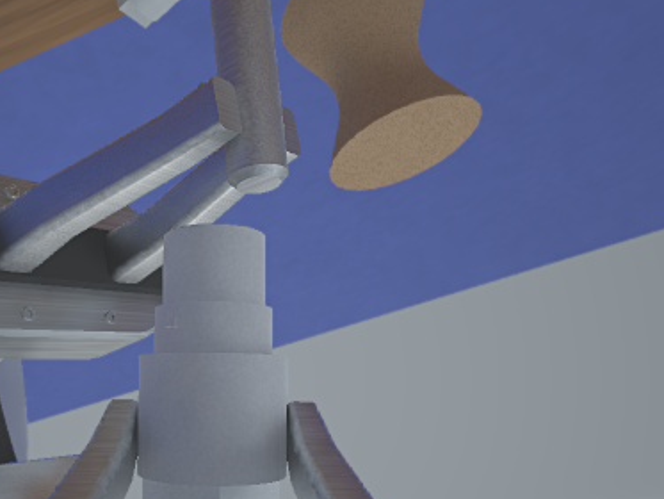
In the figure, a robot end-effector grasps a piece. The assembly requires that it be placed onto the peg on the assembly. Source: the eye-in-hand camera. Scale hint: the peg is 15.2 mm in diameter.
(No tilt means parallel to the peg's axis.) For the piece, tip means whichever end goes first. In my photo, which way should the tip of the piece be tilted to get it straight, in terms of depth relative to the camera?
Away from the camera
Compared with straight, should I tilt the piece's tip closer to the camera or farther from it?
Farther from the camera.
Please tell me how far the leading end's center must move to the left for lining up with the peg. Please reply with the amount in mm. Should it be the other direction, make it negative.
-12
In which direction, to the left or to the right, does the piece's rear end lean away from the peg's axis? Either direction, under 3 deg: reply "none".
left
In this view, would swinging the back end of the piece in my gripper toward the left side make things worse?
Yes
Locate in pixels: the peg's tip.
[258, 184]
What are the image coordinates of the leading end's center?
[214, 237]
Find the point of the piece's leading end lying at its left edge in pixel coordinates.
[164, 237]
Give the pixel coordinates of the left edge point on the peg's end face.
[236, 187]
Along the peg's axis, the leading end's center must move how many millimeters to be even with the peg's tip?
12 mm
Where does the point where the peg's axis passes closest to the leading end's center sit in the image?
[263, 231]
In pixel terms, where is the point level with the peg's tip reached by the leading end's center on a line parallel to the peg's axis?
[209, 190]
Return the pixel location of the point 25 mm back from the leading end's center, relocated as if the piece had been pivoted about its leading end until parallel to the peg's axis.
[224, 336]
